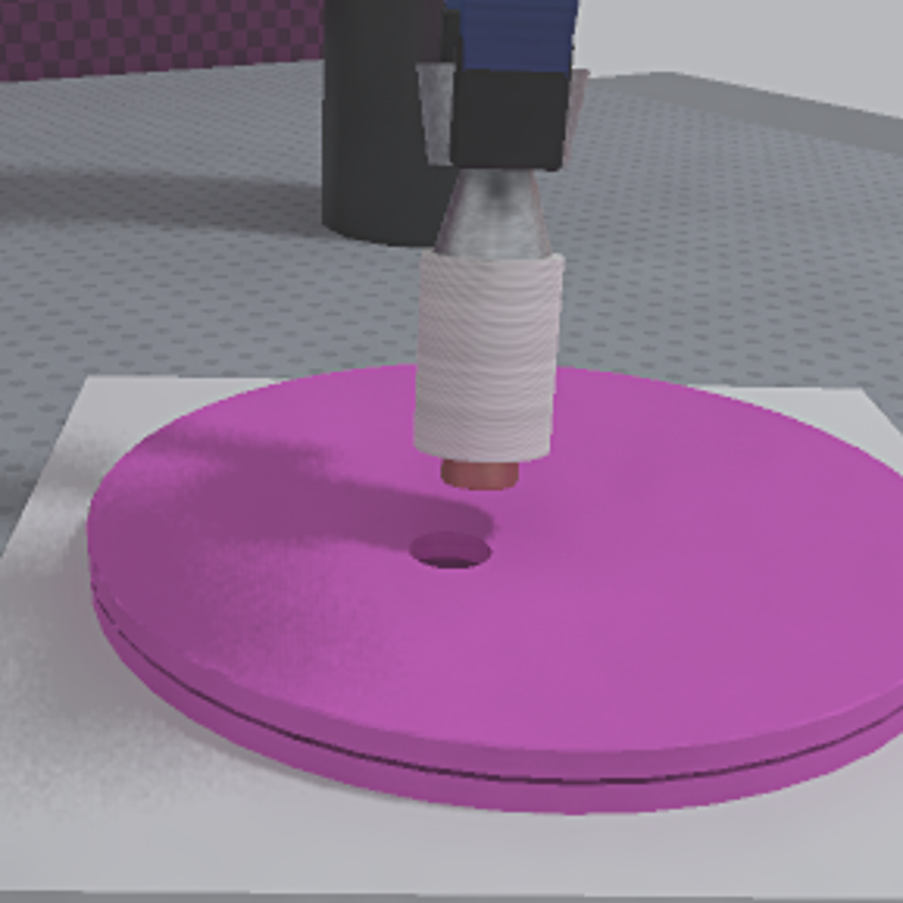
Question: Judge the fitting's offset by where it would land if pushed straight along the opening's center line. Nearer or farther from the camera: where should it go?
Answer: nearer
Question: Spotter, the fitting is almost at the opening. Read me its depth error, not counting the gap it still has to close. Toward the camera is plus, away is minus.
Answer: -8 mm
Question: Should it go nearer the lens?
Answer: Yes
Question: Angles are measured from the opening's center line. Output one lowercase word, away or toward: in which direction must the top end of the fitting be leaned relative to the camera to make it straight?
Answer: toward
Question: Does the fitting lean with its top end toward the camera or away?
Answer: away
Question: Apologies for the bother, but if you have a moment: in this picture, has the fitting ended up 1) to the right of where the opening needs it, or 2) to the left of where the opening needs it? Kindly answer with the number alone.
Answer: 1
